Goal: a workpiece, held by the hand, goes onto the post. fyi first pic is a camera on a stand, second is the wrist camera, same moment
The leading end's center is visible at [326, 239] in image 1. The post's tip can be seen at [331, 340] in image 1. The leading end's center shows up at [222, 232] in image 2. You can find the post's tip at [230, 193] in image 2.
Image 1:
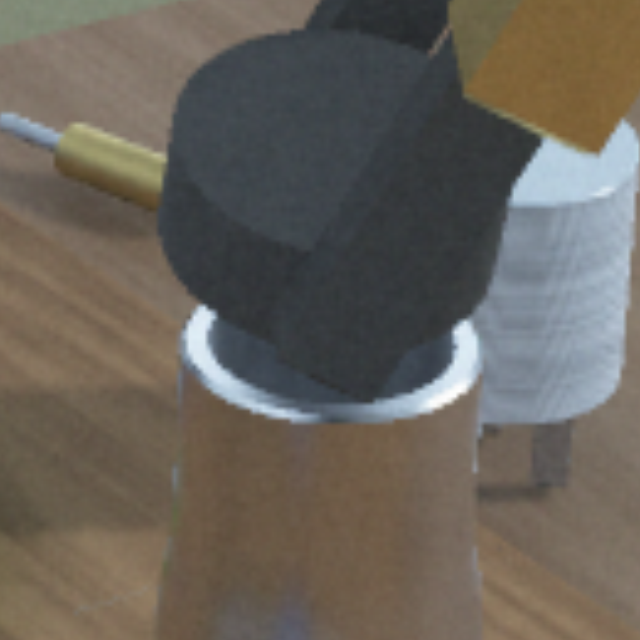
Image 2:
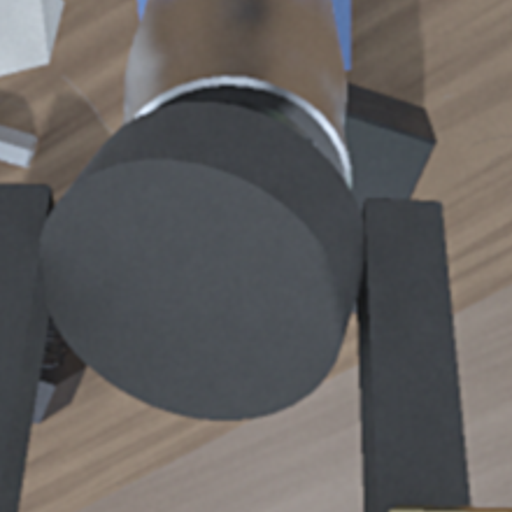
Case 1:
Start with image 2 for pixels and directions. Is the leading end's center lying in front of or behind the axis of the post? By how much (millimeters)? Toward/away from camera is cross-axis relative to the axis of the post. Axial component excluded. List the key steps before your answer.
Image 2: leading end at [222, 232], post at [230, 193]
Image 1: leading end at [326, 239], post at [331, 340]
Let g be the gap along the axis, d the offset away from image 2's camera, and s the offset to the right in image 2
s ≈ -0.8 mm
In image 2 it looks 5.3 mm out along the axis: 0.46 g + 0.89 d = 5.3
In image 1 it looks 11.6 mm out along the axis: 0.87 g + 0.03 d + 0.49 s = 11.6
Solving: g = 13.8 mm, d = -1.2 mm
=> 1.2 mm in front

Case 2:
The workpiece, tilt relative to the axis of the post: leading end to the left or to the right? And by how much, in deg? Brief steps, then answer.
Leading end at [222, 232]
10 mm back along its center line: [200, 276]
If it were straight, that would be at [219, 272]
The difference has a component of 19.5 px to the left
At about 8.03 px/mm, that's 19.5 / 8.03 = 2.4 mm
Its back end leans asin(2.4 / 10) = 14° that way, so its leading end points to the right
=> 14° right

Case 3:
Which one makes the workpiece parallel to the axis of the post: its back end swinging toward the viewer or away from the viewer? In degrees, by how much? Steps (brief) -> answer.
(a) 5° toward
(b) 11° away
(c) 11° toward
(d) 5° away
Leading end at [222, 232]
10 mm back along its center line: [200, 276]
If it were straight, that would be at [219, 272]
The difference has a component of 6.4 px away from the viewer
At about 6.83 px/mm, that's 6.4 / 6.83 = 0.9 mm
Its back end leans asin(0.9 / 10) = 5° that way, so its leading end points toward the viewer
=> a

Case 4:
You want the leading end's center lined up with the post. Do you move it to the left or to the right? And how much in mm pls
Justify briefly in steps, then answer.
Leading end at [222, 232], post at [230, 193]
Gap along the axis ≈ 13.8 mm
Pushed straight on, it lands at [225, 185]
Its miss has a component of 5.2 px to the left
Scale that way ≈ 6.92 px/mm
Offset = 5.2 / 6.92 = 0.8 mm
=> 0.8 mm right
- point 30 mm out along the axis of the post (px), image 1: [342, 109]
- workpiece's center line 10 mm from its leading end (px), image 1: [338, 174]
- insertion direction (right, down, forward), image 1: [-0.01, 0.89, 0.45]
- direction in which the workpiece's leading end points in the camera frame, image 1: [-0.09, 0.75, 0.65]
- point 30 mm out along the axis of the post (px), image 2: [223, 308]
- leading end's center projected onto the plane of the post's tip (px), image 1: [321, 343]
